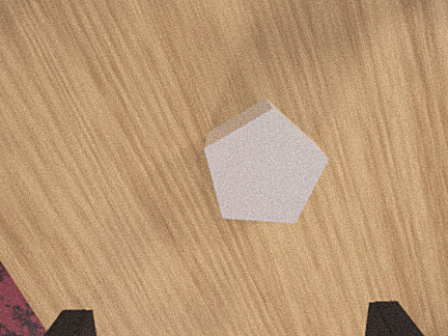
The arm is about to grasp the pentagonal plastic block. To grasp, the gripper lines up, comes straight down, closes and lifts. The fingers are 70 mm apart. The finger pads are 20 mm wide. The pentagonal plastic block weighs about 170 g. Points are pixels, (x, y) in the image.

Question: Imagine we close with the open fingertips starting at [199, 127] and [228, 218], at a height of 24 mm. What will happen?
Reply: It's held firmly, and lifts cleanly.
